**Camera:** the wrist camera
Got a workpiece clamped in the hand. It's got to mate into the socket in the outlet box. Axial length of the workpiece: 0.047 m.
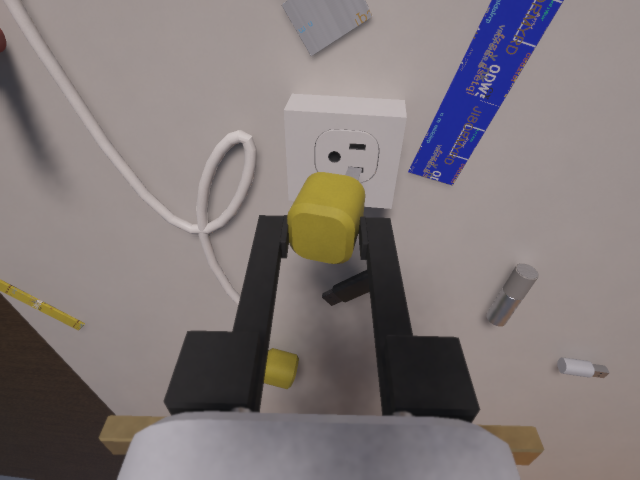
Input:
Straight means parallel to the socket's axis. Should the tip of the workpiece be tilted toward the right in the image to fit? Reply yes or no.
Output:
no

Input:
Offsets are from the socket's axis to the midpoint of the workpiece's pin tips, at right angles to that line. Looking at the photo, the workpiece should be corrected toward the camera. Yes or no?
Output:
Yes

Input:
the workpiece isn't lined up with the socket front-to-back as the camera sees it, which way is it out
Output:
back, away from the camera
